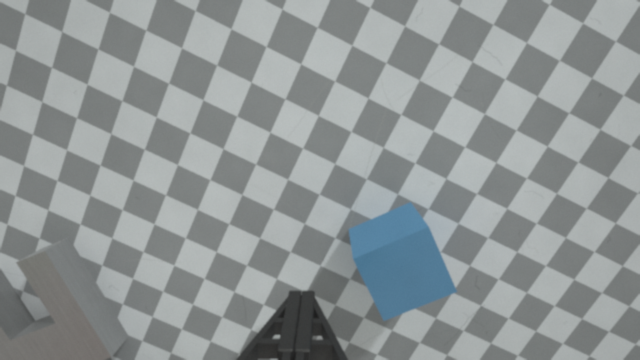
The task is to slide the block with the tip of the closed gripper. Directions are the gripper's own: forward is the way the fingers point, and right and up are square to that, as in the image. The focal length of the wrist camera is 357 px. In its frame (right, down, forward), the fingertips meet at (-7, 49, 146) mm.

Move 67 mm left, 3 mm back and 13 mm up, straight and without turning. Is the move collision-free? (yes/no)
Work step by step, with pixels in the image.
Path of the gripper's tip: (301, 298) to (132, 270)
Height above the table: 16 mm to 19 mm
Nothing is in the way.
Answer: yes
